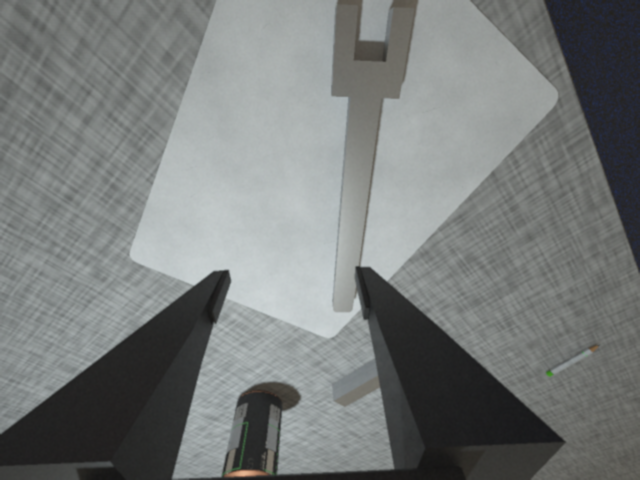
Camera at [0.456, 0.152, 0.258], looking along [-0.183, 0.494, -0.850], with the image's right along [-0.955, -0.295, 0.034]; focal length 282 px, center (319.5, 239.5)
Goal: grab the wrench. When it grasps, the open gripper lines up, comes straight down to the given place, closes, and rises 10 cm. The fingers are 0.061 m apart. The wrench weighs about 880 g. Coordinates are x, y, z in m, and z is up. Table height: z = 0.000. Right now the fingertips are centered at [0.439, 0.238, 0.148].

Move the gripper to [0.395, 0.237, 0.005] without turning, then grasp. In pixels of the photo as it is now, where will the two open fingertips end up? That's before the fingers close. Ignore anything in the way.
[313, 188] and [377, 187]

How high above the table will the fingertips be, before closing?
0.005 m

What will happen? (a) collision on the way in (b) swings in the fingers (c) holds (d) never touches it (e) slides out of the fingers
c
